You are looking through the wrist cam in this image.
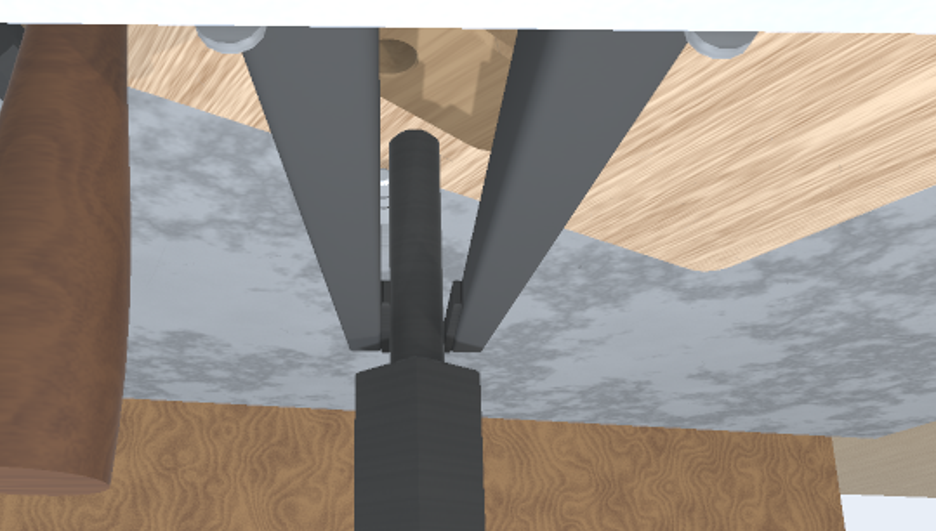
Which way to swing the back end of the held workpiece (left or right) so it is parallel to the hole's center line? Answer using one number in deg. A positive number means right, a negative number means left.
-1
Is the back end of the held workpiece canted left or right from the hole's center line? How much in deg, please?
right, 1 deg
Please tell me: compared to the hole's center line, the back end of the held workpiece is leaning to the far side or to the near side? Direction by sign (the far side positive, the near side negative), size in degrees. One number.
+2
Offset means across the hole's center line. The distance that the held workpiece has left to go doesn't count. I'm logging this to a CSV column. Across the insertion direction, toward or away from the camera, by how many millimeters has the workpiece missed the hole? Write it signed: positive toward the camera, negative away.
-17.3
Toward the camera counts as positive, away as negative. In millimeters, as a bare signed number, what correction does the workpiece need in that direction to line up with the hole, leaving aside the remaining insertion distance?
17.3
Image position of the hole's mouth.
x=388, y=58
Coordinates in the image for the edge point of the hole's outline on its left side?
x=360, y=58
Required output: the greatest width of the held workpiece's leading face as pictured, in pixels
35 px
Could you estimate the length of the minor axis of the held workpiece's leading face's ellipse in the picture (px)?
18 px
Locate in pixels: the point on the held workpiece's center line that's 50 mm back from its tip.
x=417, y=370
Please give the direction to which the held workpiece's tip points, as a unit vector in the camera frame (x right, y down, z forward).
[-0.01, -0.97, 0.26]
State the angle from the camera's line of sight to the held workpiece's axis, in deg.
61 deg
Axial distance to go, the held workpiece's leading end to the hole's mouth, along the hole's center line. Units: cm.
0.66 cm
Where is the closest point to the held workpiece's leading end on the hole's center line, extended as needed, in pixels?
x=388, y=88
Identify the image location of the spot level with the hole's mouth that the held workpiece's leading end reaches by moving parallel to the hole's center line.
x=413, y=110
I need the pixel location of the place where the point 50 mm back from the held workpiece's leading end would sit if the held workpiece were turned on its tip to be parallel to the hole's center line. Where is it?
x=414, y=367
